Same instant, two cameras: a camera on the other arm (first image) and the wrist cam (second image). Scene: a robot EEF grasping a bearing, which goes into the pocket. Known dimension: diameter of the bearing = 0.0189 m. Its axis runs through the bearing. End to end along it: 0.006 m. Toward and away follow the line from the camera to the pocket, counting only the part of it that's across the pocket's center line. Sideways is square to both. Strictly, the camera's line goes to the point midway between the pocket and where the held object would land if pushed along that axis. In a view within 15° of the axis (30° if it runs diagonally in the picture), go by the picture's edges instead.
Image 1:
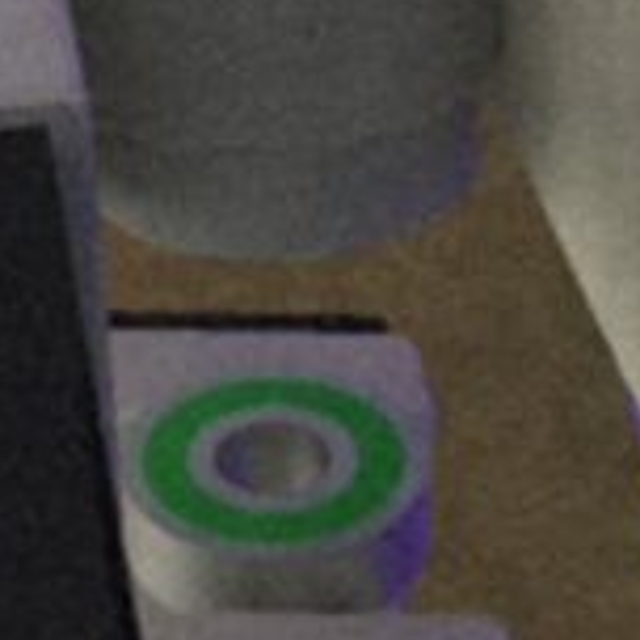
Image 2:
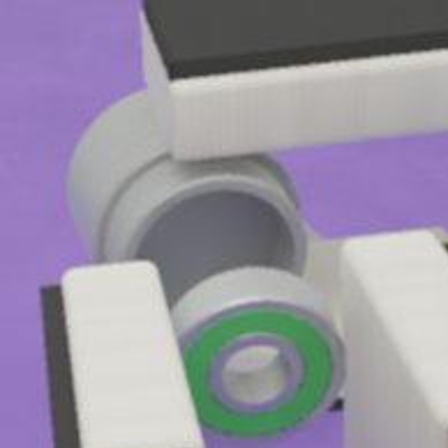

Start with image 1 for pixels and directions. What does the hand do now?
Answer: Tilt the bearing's tail end 7° toward the camera, pivoting on its leading end. Shift the bearing 0.16 cm right and 0.15 cm toward the camera. Then guide it straight in.
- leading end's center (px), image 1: (272, 457)
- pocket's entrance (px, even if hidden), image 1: (280, 172)
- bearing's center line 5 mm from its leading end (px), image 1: (275, 522)
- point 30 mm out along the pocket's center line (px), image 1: (309, 615)
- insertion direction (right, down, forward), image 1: [-0.10, -0.94, -0.33]
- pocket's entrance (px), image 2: (213, 265)
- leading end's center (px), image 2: (247, 344)
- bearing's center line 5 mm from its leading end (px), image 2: (254, 369)
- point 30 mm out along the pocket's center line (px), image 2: (291, 405)
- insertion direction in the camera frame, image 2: [-0.17, -0.55, 0.82]
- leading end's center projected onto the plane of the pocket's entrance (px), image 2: (200, 257)
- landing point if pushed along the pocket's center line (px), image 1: (252, 163)

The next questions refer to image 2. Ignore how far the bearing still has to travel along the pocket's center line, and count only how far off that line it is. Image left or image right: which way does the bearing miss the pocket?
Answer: Image left

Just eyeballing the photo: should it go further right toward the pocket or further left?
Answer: It should go further right.
